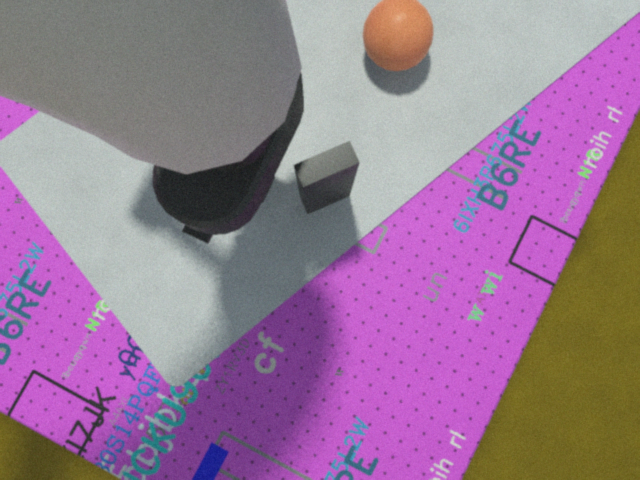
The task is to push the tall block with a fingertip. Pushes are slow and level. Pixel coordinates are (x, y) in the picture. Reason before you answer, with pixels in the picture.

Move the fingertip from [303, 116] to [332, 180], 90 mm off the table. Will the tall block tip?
Center of mass: [325, 182]
The push is 90 mm up, and the edge of the base is 6 mm past the center of mass.
Tipping takes table friction over about 0.1, and most tables have more.
Answer: Yes
